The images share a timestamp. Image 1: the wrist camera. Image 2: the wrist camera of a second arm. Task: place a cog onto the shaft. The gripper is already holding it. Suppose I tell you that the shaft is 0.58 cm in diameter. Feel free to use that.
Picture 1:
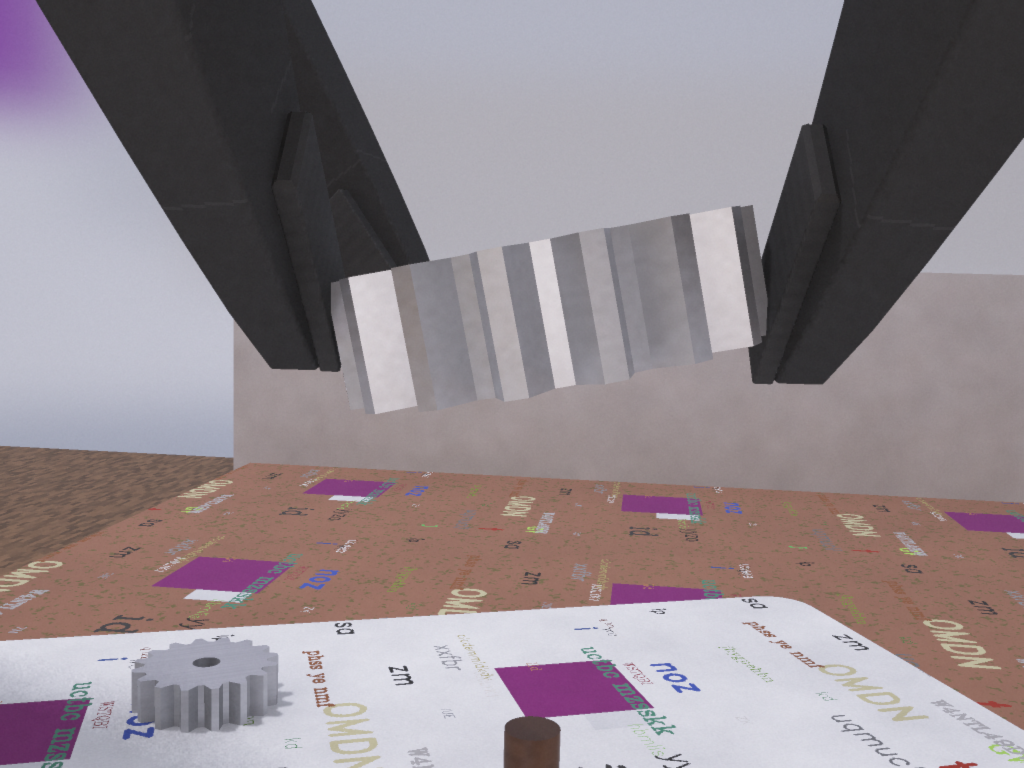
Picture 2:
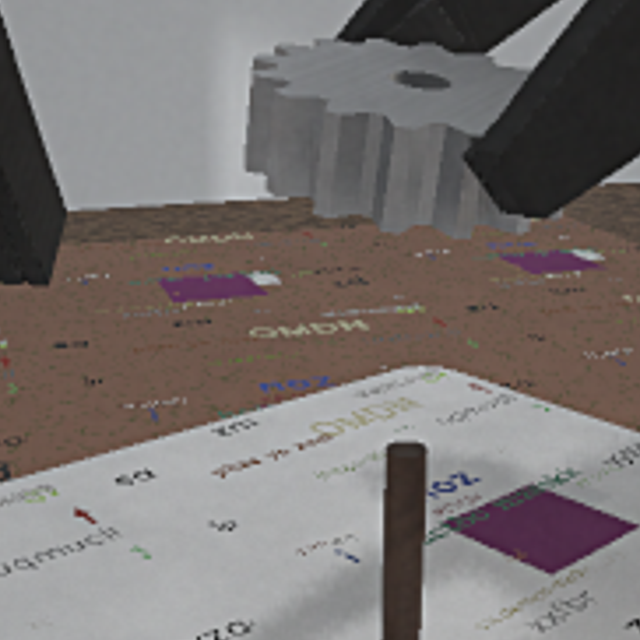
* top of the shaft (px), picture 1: (532, 728)
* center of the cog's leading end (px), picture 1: (558, 367)
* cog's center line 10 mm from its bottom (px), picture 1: (540, 268)
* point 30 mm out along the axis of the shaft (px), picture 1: (541, 441)
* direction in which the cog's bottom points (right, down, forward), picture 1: [0.18, 0.98, 0.10]
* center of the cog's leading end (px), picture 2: (407, 171)
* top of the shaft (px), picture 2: (406, 448)
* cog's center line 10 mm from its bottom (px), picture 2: (417, 97)
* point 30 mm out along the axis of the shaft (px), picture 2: (413, 231)
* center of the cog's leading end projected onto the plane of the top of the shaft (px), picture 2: (399, 445)
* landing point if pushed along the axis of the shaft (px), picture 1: (547, 727)

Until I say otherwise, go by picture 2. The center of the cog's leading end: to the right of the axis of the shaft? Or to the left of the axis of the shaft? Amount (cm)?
0.1 cm left

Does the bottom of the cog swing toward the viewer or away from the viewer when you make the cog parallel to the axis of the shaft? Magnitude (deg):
10° toward

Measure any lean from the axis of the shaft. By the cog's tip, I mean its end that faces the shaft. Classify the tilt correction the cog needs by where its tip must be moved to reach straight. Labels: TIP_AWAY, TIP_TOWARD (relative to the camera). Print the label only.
TIP_TOWARD

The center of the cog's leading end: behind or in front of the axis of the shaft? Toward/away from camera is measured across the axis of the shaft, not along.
behind

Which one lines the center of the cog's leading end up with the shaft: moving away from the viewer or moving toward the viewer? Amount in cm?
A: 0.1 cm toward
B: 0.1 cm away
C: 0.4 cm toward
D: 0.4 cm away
A

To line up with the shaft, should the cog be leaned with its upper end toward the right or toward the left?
Its upper end should be leaned toward the left.

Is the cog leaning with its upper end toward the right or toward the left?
Its upper end is leaning toward the right.
